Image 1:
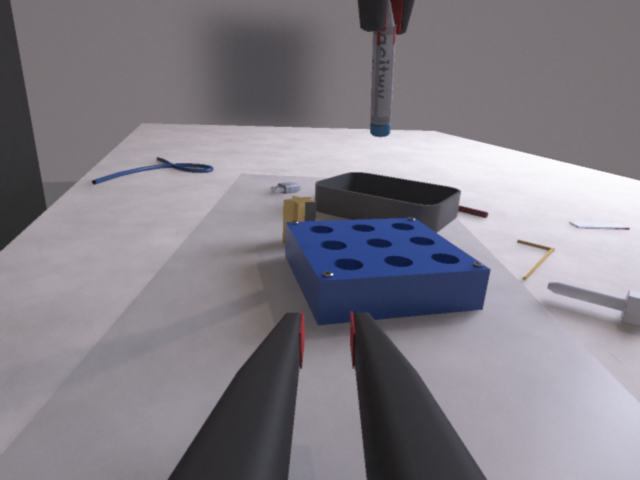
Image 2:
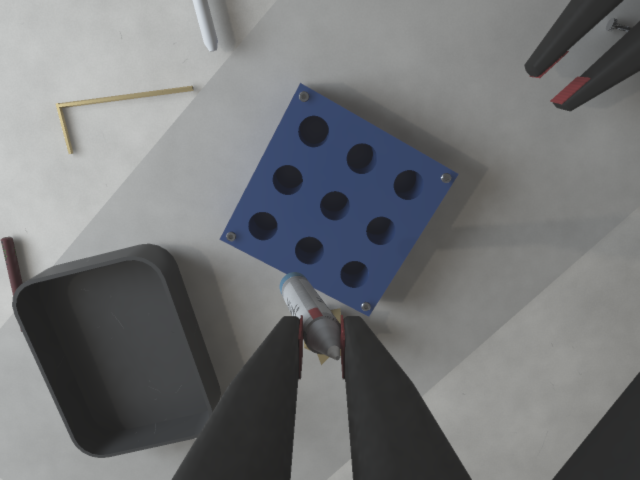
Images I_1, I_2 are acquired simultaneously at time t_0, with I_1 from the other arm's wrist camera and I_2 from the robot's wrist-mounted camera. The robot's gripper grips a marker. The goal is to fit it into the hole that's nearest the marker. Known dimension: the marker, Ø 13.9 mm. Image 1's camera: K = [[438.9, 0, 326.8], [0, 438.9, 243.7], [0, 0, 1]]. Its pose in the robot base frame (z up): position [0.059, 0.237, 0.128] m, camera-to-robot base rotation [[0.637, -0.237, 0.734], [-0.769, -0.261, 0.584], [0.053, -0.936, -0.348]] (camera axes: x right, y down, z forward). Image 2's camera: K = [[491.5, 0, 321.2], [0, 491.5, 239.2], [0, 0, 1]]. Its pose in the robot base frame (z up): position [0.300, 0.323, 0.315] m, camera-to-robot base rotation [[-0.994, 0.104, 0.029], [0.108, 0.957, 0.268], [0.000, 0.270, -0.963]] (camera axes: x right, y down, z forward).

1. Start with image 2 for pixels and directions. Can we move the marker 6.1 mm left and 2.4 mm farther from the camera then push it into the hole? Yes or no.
No. That move goes the wrong way. Swing the marker's tail end 11° left and 8° farther from the camera, pivoting on its leading end. Move the marker 6.1 mm right and 2.4 mm farther from the camera. Then guide it straight in.
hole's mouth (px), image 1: (363, 228)
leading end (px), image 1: (380, 134)
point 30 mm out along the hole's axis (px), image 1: (366, 188)
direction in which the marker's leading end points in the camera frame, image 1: [0.02, 0.84, 0.55]
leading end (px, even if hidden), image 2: (293, 285)
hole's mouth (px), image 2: (309, 250)
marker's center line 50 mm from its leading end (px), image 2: (314, 319)
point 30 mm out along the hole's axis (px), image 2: (308, 266)
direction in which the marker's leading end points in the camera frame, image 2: [-0.21, -0.16, 0.96]
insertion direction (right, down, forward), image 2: [0.00, -0.27, 0.96]
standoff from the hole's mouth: 67.7 mm
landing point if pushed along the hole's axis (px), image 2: (299, 245)
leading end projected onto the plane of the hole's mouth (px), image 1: (371, 227)
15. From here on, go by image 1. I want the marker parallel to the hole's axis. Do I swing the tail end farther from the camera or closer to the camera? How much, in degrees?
farther, 13°
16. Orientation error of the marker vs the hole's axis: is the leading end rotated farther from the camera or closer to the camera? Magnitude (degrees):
farther, 13°
